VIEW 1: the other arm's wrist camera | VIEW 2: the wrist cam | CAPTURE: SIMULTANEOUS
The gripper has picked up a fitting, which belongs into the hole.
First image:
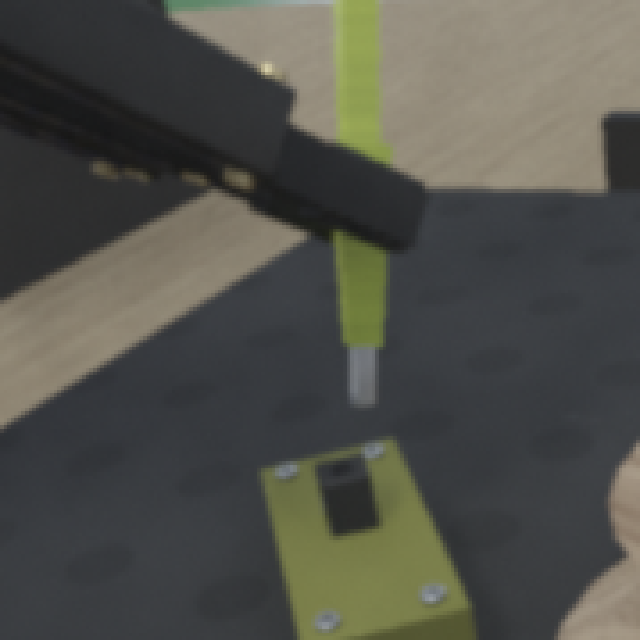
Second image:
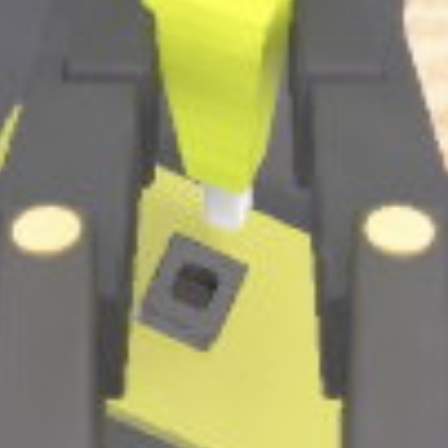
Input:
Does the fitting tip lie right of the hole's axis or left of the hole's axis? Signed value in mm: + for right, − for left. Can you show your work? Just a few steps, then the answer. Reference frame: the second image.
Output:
Tip at (226, 211), hole at (195, 285)
Gap along the axis ≈ 12.6 mm
Pushed straight in, it lands at (216, 233)
Its miss has a component of 20.9 px right
Scale that way ≈ 8.22 px/mm
Offset = 20.9 / 8.22 = 2.5 mm
Answer: +2.5
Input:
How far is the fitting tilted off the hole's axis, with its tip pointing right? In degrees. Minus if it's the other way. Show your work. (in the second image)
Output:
Tip at (226, 211)
30 mm back along its center line: (226, 70)
If it were straight, that would be at (259, 143)
The difference has a component of 32.1 px left
At about 10.44 px/mm, that's 32.1 / 10.44 = 3.1 mm
Its rear end leans asin(3.1 / 30) = 6° that way, so its tip points right
Answer: +6
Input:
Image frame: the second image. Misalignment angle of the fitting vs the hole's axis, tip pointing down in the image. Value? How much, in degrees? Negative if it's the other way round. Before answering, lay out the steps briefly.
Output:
Tip at (226, 211)
30 mm back along its center line: (226, 70)
If it were straight, that would be at (259, 143)
The difference has a component of 76.2 px up in the image
At about 9.97 px/mm, that's 76.2 / 9.97 = 7.6 mm
Its rear end leans asin(7.6 / 30) = 15° that way, so its tip points down in the image
Answer: +15
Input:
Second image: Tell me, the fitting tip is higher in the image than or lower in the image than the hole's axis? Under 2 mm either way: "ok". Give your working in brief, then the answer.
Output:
Tip at (226, 211), hole at (195, 285)
Gap along the axis ≈ 12.6 mm
Pushed straight in, it lands at (216, 233)
Its miss has a component of 52.5 px up in the image
Scale that way ≈ 8.11 px/mm
Offset = 52.5 / 8.11 = 6.5 mm
Answer: higher
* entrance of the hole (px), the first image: (341, 468)
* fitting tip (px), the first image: (363, 402)
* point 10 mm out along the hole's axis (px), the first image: (331, 423)
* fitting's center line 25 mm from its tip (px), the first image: (361, 271)
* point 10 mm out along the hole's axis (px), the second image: (202, 271)
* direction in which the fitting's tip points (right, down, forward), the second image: [0.00, 0.55, 0.84]
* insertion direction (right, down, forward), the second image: [-0.11, 0.32, 0.94]
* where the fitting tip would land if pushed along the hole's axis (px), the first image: (375, 459)
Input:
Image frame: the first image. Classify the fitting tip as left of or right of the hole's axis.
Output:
right
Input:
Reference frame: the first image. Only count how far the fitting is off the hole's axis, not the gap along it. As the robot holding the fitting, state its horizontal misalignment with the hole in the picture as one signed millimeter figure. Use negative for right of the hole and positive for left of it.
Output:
-6.9 mm
